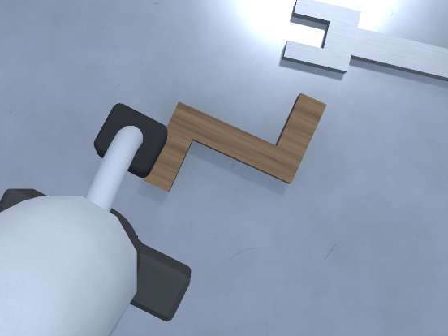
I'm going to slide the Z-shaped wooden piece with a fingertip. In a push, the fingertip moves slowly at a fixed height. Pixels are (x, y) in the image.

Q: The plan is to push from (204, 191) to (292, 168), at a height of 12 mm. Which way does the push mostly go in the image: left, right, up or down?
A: right

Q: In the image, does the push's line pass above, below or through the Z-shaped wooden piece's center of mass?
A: Below it

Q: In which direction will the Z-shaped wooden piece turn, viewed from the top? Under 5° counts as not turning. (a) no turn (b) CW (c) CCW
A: c
